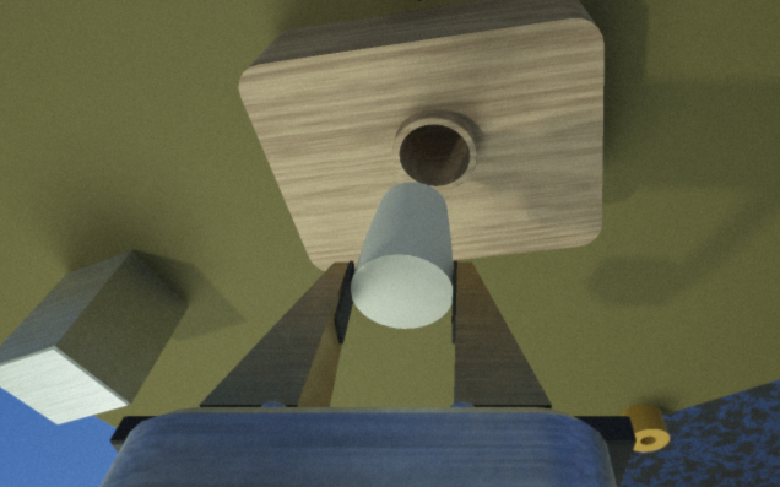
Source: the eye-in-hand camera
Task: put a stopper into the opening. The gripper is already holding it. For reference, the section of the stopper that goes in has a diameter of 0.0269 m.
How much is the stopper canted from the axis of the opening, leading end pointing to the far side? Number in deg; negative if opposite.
0.0
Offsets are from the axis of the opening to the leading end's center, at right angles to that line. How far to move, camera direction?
2.6 mm toward the camera.
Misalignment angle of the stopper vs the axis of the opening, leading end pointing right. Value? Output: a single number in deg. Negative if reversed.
0.0
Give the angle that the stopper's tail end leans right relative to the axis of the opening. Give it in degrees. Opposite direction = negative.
0.0
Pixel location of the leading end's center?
(413, 210)
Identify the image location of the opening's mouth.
(434, 156)
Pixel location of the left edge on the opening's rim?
(399, 152)
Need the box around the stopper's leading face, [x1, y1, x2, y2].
[380, 182, 447, 236]
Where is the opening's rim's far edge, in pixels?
(431, 185)
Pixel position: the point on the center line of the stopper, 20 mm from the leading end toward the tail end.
(408, 248)
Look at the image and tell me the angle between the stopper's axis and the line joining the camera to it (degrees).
36.1
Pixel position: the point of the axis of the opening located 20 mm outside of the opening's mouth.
(432, 184)
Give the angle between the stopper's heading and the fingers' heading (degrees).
0.0
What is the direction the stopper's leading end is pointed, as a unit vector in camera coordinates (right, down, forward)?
[0.00, -0.59, 0.81]
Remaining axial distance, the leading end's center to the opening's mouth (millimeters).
33.3 mm
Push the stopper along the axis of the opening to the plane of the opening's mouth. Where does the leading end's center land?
(420, 160)
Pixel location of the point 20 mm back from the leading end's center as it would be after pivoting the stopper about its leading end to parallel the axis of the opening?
(408, 248)
